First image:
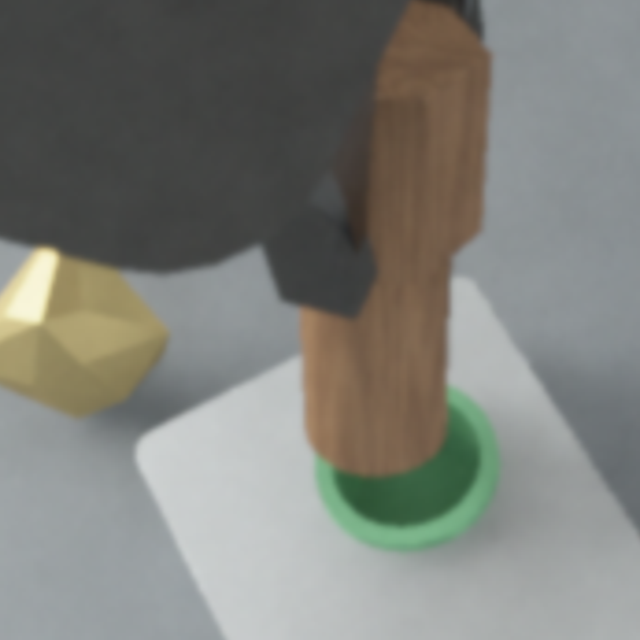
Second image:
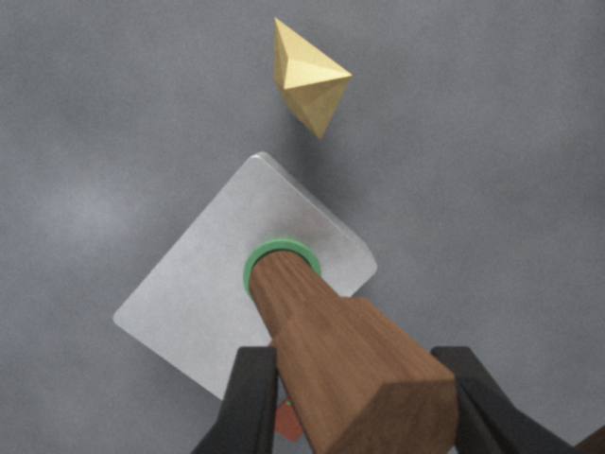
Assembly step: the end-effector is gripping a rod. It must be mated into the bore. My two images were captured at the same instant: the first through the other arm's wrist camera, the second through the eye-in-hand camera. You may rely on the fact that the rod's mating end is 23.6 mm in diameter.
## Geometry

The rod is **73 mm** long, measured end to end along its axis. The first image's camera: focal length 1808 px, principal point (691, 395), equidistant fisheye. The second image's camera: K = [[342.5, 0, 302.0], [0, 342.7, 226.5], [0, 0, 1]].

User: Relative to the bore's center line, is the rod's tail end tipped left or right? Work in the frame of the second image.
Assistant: right
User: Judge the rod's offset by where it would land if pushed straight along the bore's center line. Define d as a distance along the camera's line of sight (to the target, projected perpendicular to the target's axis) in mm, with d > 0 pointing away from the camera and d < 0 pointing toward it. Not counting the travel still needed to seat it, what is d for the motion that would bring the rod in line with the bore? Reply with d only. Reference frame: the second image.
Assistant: 3.6
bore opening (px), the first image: (405, 458)
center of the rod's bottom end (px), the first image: (375, 425)
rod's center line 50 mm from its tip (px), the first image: (376, 174)
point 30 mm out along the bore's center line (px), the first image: (379, 371)
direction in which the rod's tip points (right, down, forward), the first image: [-0.11, 0.75, 0.65]
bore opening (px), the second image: (282, 278)
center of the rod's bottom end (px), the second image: (279, 281)
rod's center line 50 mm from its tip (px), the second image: (341, 366)
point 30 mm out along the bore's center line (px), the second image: (276, 317)
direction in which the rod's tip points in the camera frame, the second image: [-0.36, -0.27, 0.90]
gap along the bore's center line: 10.6 mm
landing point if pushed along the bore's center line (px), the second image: (281, 269)
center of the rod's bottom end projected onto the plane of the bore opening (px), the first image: (384, 454)
